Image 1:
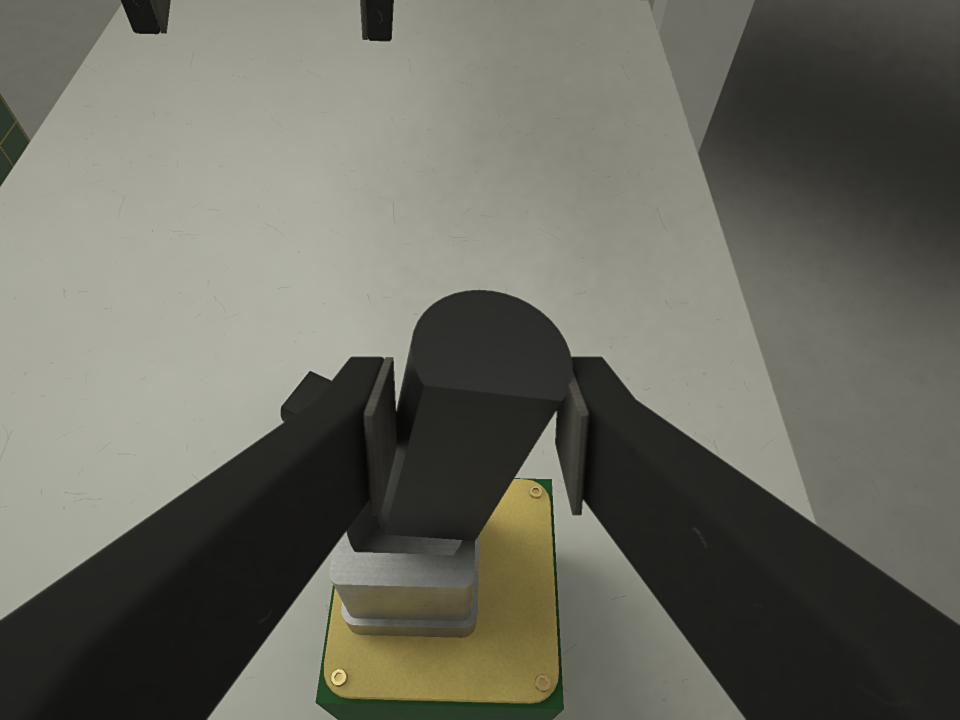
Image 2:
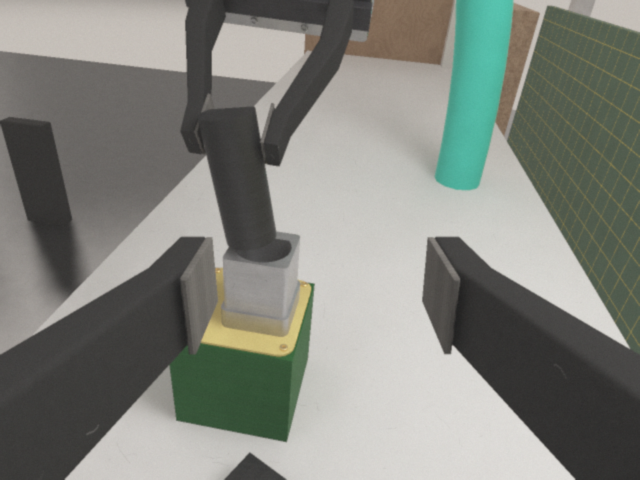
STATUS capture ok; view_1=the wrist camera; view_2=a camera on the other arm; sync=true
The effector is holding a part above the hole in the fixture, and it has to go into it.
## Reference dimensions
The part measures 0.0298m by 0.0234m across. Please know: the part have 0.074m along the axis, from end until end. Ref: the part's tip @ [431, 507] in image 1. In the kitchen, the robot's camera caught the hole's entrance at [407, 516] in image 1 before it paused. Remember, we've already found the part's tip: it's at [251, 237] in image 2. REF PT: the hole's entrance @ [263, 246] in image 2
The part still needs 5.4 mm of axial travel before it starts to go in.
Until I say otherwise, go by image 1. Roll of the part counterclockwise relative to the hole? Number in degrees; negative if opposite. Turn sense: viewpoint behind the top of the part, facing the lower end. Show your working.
Across its lower end, its midline runs from [376, 502] to [484, 511]
Matched to the hole, that would run from [377, 501] to [484, 512]
So it's rolled about 1° counterclockwise
So: +1
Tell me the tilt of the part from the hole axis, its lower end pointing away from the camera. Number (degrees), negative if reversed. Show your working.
Lower end at [431, 507]
50 mm back along its center line: [467, 417]
If it were straight, that would be at [424, 413]
The difference has a component of 7.2 px toward the camera
At about 4.15 px/mm, that's 7.2 / 4.15 = 1.7 mm
Its top leans asin(1.7 / 50) = 2° that way, so its lower end points away from the camera
So: +2
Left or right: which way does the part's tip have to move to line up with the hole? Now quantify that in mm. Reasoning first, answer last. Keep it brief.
Lower end at [431, 507], hole at [407, 516]
Gap along the axis ≈ 5.4 mm
Pushed straight in, it lands at [431, 514]
Its miss has a component of 24.8 px right
Scale that way ≈ 3.6 px/mm
Offset = 24.8 / 3.6 = 6.9 mm
So: 6.9 mm left
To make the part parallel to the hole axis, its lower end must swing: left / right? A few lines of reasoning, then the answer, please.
Lower end at [431, 507]
50 mm back along its center line: [467, 417]
If it were straight, that would be at [424, 413]
The difference has a component of 42.5 px right
At about 4.79 px/mm, that's 42.5 / 4.79 = 8.9 mm
Its top leans asin(8.9 / 50) = 10° that way, so its lower end points left
So: right
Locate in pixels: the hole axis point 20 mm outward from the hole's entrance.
[402, 486]
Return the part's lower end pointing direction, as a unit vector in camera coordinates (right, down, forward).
[-0.21, 0.56, 0.80]
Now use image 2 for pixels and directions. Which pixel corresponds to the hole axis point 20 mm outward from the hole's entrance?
[263, 216]
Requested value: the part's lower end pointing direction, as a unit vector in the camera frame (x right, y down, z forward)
[0.10, 0.86, 0.49]
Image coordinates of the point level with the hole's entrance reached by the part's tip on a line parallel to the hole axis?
[251, 245]
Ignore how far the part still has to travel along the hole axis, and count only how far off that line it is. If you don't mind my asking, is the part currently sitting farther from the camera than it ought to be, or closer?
farther
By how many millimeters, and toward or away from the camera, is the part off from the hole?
1.3 mm away from the camera.
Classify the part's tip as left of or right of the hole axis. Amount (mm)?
6.8 mm left
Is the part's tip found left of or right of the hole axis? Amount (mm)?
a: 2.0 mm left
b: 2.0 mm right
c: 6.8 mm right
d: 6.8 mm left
d
